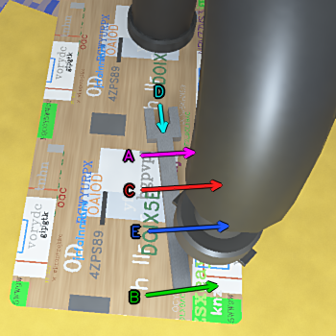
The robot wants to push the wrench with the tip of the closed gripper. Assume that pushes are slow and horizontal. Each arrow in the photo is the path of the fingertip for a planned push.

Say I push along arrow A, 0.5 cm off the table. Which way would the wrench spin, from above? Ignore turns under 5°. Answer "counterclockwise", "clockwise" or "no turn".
clockwise
